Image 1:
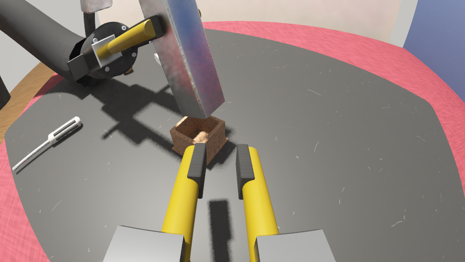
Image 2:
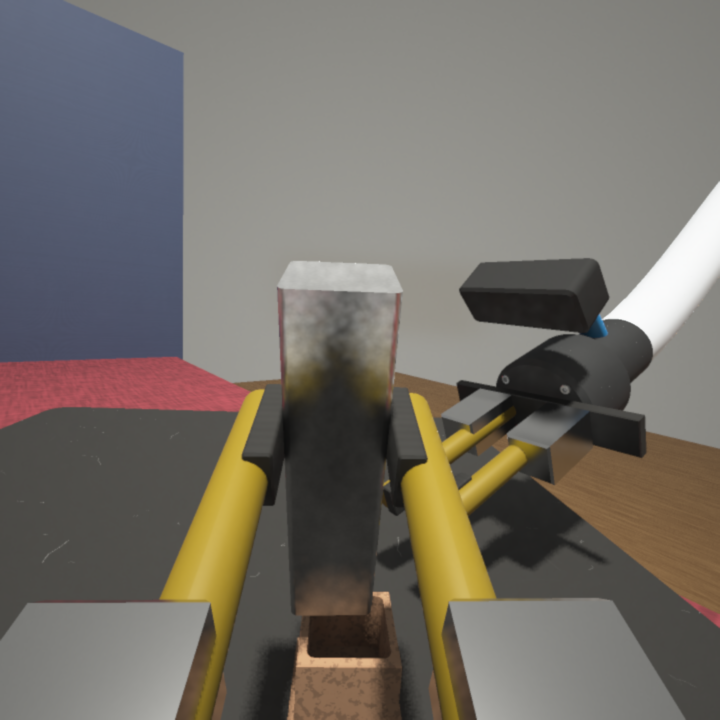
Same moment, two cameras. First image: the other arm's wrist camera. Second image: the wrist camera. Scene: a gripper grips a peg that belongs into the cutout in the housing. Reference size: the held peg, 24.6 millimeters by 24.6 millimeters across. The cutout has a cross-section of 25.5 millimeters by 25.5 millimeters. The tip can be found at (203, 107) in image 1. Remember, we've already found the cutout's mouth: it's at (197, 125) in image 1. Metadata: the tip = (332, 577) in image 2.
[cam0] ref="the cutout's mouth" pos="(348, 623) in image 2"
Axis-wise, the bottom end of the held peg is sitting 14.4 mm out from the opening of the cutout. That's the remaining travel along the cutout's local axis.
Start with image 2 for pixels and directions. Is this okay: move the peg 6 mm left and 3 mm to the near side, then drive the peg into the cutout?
No. That move goes the wrong way. Swing the peg's back end 18° to the far side, pivoting on its tip. Move the peg 6 mm right and 3 mm to the near side. Then push it straight in.
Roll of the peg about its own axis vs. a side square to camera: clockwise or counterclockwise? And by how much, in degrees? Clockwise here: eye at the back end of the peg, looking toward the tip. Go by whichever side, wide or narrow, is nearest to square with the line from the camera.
0°
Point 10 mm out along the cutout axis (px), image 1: (195, 115)
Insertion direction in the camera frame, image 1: [-0.02, 0.69, 0.73]
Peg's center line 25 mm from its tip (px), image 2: (333, 522)
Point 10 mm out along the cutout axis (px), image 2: (350, 596)
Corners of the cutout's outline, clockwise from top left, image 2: (311, 595), (382, 596), (391, 658), (306, 657)
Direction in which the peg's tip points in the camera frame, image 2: [-0.05, 0.90, 0.44]
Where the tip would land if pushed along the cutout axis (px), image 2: (329, 616)
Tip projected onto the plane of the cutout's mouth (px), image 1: (204, 122)
